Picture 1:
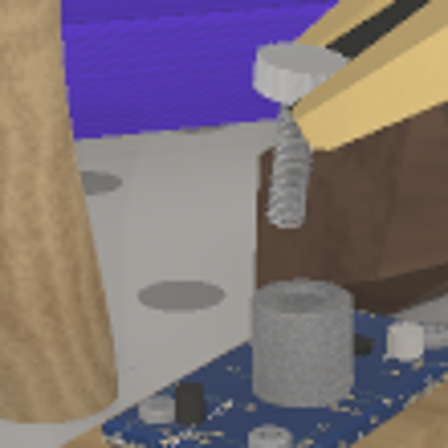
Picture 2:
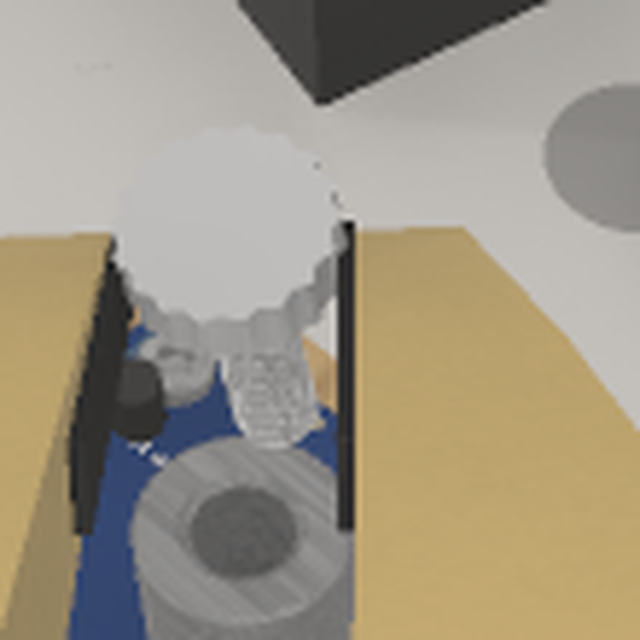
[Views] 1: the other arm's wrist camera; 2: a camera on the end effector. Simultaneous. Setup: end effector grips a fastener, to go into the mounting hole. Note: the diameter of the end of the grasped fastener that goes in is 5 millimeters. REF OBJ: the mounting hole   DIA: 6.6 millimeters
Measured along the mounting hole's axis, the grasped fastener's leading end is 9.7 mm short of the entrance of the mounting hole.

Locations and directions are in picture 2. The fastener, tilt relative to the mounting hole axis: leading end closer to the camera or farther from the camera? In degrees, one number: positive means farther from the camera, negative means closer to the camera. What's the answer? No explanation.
6

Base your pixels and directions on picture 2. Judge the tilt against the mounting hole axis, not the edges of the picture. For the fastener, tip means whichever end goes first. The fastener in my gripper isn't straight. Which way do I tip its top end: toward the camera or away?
Away from the camera.

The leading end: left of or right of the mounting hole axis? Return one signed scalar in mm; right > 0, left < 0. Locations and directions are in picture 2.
2.6

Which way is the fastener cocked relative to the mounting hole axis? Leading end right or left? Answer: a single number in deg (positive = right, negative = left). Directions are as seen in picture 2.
5

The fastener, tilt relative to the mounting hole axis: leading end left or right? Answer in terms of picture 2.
Right

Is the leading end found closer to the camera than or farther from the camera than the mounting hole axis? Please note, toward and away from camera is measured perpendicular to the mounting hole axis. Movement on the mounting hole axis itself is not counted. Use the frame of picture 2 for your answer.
Farther
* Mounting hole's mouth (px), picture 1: (301, 296)
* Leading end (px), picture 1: (285, 219)
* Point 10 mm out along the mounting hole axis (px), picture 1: (301, 223)
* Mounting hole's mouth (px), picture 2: (242, 525)
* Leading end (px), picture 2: (276, 412)
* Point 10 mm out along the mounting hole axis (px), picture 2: (233, 435)
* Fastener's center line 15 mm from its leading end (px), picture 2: (241, 282)
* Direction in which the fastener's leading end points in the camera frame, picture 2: [0.10, 0.60, 0.80]
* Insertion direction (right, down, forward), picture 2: [0.02, 0.68, 0.73]
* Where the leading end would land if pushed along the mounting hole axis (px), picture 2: (283, 501)
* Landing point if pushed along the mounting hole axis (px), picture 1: (285, 290)

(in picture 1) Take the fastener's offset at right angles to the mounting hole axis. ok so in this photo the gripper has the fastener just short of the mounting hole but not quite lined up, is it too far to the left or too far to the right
too far to the left

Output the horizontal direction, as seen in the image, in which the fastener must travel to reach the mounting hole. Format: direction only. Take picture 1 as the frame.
right
